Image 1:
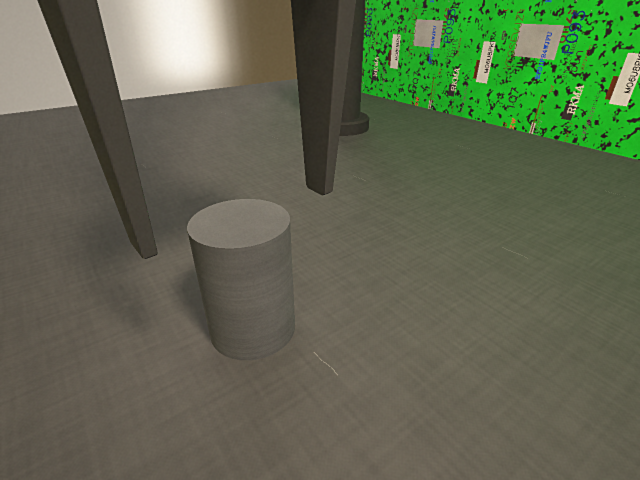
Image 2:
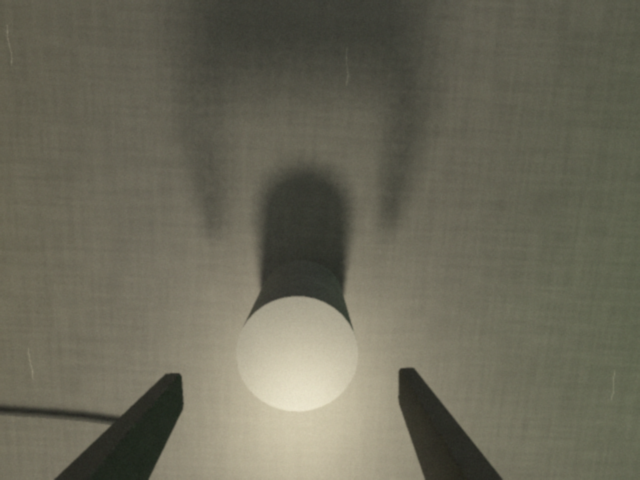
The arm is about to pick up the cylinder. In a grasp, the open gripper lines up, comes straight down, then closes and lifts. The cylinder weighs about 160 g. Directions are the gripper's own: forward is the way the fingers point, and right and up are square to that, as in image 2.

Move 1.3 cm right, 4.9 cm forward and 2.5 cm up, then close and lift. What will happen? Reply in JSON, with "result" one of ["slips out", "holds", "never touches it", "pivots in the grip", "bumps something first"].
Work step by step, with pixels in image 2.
Open fingertips: (233, 297) and (401, 294)
Their height above the table: 3.8 cm
Way in: clear.
The fingers overlap it by 4.1 cm from their tips.
Width at the pads: 5.2 cm
Once gripped, the pads press on it about 5° from head-on.
Weight: about 160 g
Center of mass: (300, 322), 1.5 cm horizontally from the middle of where it's gripped
The pads can hold that.
Answer: {"result": "holds"}
